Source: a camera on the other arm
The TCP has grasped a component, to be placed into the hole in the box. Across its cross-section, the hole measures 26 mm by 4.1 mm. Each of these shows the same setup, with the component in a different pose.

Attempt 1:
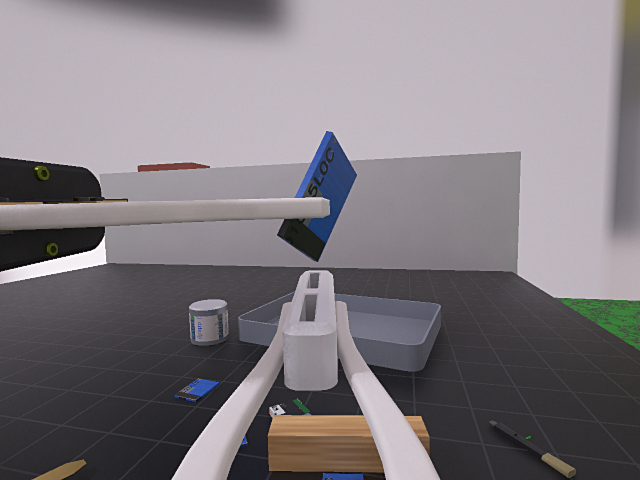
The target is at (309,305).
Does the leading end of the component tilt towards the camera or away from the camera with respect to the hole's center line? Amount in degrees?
16 degrees towards

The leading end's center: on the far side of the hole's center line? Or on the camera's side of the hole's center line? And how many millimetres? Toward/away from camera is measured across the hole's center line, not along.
0.4 mm to the camera's side

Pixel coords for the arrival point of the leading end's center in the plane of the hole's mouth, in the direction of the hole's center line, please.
(301,306)

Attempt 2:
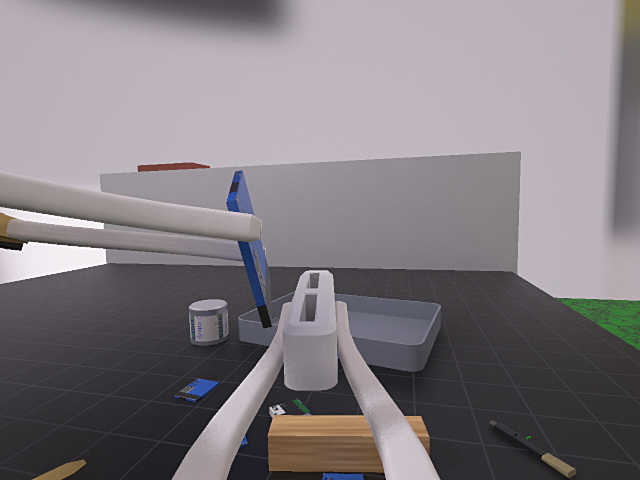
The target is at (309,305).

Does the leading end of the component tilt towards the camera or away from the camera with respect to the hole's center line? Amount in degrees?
18 degrees away

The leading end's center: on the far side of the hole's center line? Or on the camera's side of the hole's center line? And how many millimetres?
9.1 mm to the camera's side

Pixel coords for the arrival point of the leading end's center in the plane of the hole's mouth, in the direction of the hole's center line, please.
(268,318)

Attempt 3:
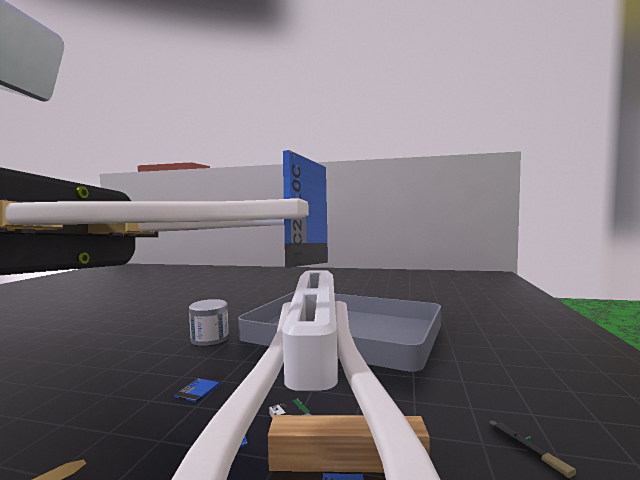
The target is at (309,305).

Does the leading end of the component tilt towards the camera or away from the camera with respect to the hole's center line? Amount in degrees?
8 degrees towards

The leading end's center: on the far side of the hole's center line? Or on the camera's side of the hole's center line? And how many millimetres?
4.1 mm to the far side

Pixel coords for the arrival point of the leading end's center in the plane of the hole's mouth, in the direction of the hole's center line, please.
(309,301)

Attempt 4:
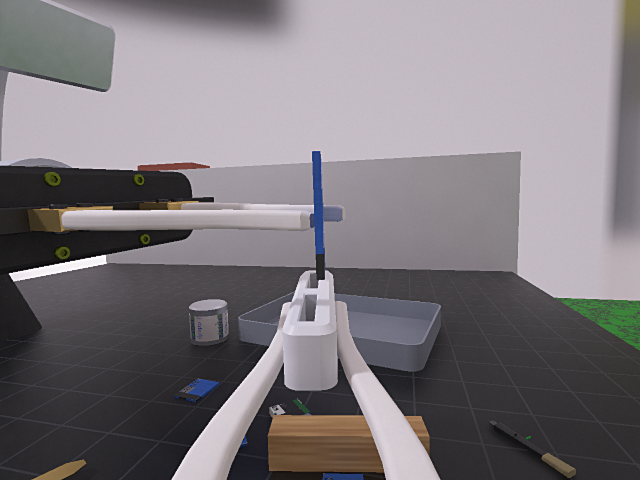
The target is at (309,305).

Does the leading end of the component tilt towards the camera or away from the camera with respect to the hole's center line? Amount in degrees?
3 degrees towards

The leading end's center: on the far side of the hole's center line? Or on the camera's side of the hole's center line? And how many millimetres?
2.3 mm to the camera's side

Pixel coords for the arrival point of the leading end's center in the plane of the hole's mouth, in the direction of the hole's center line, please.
(322,307)

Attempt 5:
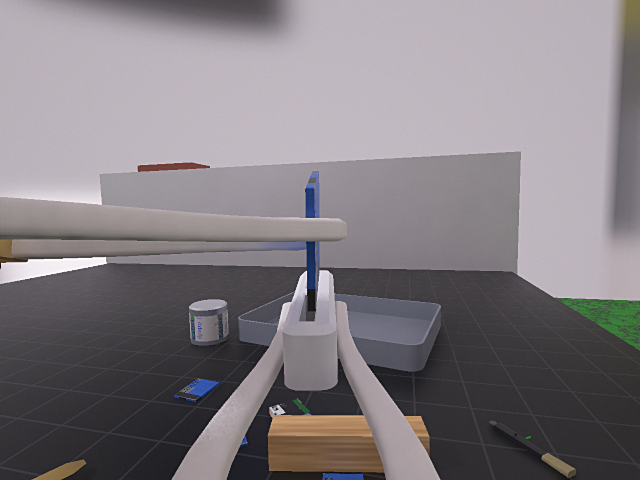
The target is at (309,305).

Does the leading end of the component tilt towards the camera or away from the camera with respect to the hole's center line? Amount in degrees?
13 degrees away

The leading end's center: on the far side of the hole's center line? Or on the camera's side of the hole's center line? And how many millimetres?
2.2 mm to the camera's side

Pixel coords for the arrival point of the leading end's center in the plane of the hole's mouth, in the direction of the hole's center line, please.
(314,307)

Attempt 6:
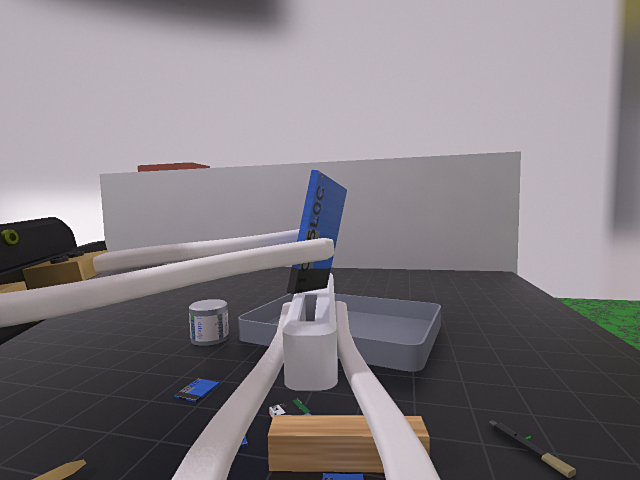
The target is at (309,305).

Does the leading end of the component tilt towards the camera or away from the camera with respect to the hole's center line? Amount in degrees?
6 degrees towards

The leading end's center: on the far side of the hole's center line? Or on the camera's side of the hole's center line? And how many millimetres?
2.6 mm to the camera's side

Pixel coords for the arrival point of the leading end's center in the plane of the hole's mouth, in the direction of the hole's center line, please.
(309,308)
